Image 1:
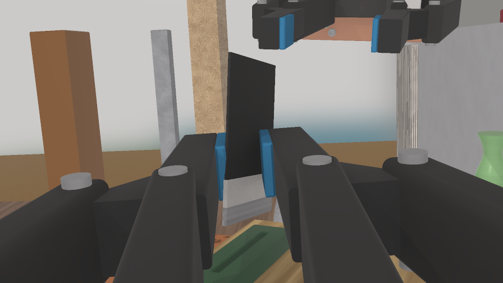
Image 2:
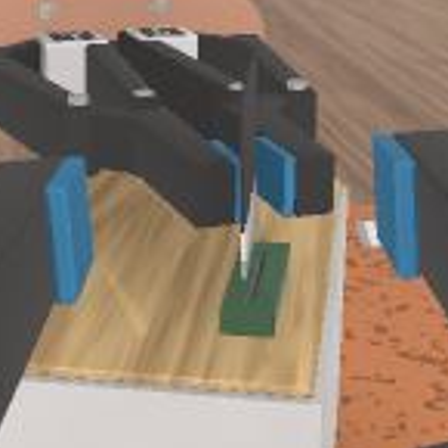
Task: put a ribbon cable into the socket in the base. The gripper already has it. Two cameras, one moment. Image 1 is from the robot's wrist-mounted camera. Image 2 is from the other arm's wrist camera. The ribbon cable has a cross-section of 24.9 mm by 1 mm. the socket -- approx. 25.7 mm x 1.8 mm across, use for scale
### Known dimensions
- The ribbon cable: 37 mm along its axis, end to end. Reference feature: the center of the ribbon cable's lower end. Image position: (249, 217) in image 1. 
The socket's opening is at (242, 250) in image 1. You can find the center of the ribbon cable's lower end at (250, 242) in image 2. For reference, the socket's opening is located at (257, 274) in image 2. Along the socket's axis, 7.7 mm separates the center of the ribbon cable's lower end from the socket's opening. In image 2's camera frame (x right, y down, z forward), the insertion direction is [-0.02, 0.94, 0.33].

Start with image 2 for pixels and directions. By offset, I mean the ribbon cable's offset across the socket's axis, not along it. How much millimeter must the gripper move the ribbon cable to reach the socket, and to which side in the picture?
1.6 mm to the right

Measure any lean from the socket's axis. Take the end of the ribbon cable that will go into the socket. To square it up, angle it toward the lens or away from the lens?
Toward the lens

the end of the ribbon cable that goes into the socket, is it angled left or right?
right

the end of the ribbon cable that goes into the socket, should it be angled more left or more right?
left

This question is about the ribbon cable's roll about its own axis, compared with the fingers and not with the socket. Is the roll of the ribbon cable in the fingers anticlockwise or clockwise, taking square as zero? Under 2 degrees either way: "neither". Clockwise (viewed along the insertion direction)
clockwise

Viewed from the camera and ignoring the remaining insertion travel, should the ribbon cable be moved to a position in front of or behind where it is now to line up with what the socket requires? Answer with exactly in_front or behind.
behind

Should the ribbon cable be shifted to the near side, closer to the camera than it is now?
No
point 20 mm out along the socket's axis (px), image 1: (237, 168)
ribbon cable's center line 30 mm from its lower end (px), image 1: (253, 91)
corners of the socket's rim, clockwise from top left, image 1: (211, 271), (261, 231), (268, 232), (218, 272)
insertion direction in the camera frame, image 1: [0.05, 0.98, 0.18]
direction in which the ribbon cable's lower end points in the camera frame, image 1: [-0.03, 1.00, 0.03]
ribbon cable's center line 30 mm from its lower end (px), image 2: (248, 108)
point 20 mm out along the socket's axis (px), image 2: (259, 183)
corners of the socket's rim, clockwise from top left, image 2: (260, 249), (268, 250), (254, 303), (245, 302)
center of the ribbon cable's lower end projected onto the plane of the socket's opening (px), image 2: (249, 277)
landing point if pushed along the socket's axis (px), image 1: (250, 248)

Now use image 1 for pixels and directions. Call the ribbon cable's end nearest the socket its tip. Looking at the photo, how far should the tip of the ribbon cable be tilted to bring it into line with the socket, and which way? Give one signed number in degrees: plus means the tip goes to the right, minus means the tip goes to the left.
5°

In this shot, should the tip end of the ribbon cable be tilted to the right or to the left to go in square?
It should be tilted to the right.

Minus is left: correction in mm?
-2.1 mm

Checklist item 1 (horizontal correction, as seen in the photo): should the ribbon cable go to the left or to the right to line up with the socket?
Left
